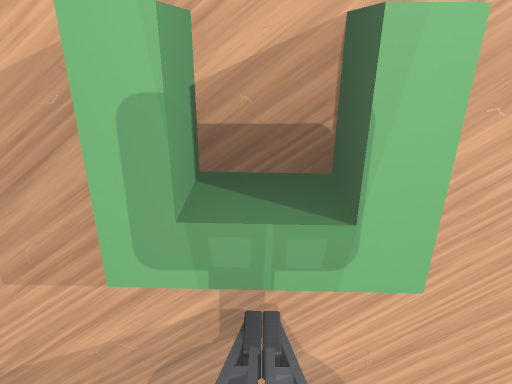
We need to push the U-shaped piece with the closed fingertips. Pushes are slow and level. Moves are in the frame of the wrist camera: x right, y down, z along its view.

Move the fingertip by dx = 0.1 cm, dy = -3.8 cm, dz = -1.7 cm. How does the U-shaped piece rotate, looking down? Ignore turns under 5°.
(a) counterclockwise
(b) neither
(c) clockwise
b

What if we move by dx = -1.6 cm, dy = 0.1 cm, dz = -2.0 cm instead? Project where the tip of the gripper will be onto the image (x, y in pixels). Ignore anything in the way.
(204, 352)

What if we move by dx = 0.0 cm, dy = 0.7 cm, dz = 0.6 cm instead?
(261, 336)
